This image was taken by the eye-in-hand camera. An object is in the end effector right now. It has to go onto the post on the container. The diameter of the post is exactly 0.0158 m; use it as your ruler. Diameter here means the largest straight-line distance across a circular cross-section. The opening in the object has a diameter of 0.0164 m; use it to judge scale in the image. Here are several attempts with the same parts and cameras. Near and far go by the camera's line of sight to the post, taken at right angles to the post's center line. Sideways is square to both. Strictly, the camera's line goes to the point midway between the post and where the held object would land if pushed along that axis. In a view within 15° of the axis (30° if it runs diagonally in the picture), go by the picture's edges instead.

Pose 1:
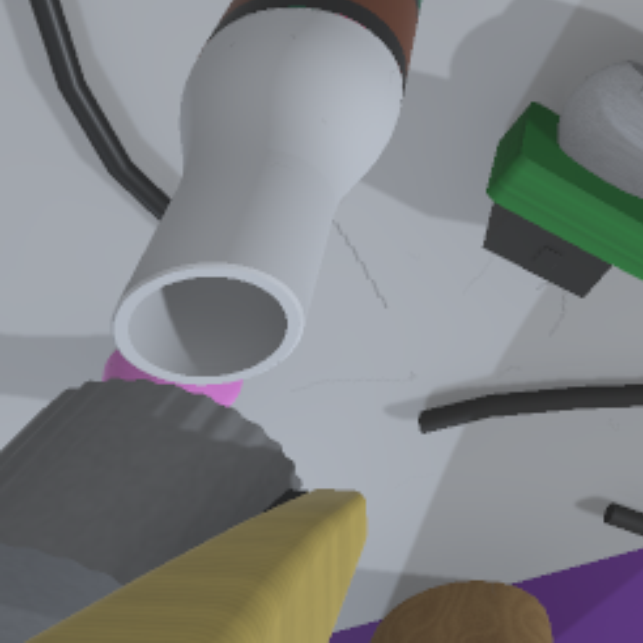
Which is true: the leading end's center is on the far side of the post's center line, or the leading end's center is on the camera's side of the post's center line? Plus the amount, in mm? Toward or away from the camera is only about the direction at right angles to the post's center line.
far side, 1.2 mm
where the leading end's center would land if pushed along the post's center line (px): (221, 338)

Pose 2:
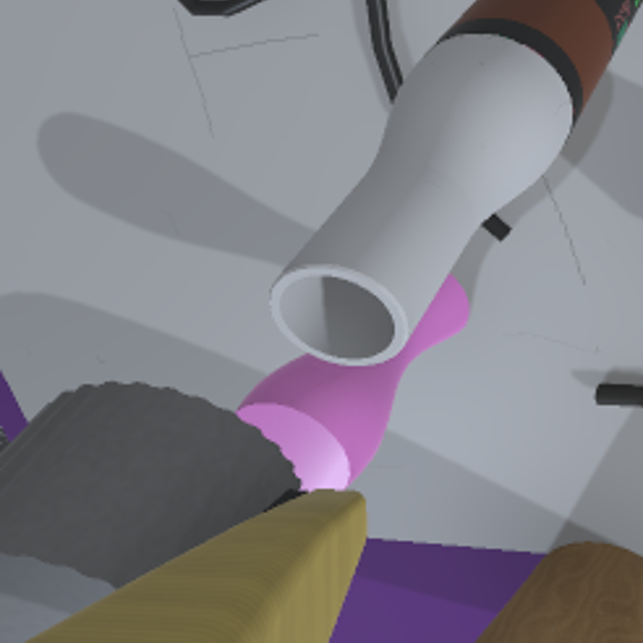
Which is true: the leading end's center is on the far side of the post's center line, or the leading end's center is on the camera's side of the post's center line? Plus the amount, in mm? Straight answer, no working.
camera's side, 7.3 mm
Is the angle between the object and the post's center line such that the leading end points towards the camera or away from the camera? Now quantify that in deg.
towards, 1 degree
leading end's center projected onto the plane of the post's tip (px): (333, 264)

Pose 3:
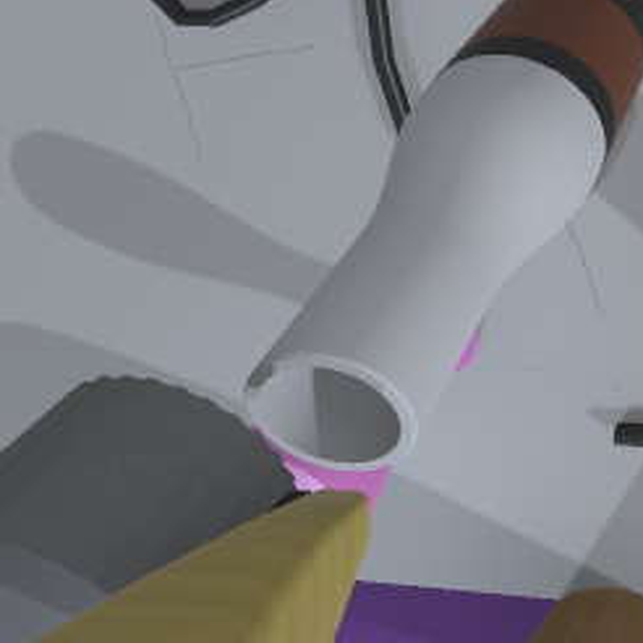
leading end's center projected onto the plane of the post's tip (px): (233, 402)

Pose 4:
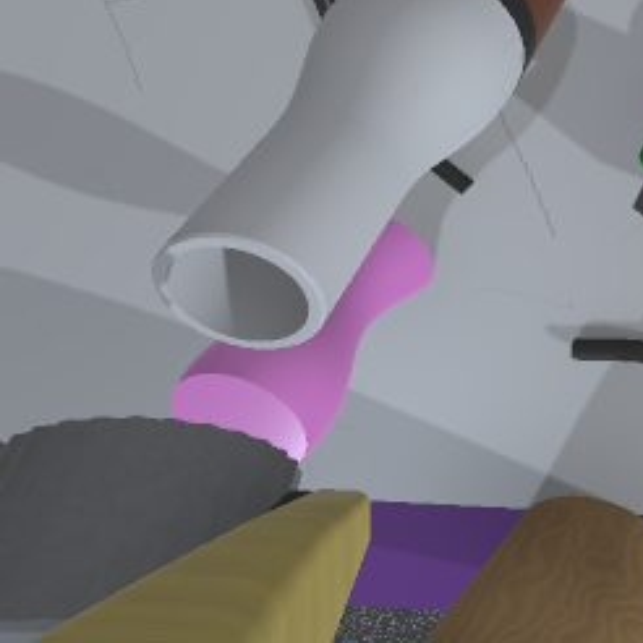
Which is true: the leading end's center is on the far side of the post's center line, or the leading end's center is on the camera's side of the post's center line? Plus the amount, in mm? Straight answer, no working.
far side, 3.4 mm
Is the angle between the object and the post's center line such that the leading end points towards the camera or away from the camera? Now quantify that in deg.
towards, 6 degrees
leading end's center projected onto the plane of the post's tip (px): (257, 329)
